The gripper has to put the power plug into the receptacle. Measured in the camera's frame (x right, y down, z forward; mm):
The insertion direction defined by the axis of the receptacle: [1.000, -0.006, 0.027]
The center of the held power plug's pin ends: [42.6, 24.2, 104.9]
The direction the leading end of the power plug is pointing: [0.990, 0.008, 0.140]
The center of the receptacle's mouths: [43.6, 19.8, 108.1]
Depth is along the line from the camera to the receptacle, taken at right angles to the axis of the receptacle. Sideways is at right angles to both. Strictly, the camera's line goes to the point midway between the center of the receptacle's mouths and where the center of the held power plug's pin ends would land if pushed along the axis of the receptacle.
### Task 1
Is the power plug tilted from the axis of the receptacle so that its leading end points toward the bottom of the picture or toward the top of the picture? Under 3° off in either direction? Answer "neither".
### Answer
neither

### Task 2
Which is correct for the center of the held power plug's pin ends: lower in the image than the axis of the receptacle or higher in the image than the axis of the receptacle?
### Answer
Lower

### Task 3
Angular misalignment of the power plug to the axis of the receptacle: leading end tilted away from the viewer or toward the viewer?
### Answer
Away
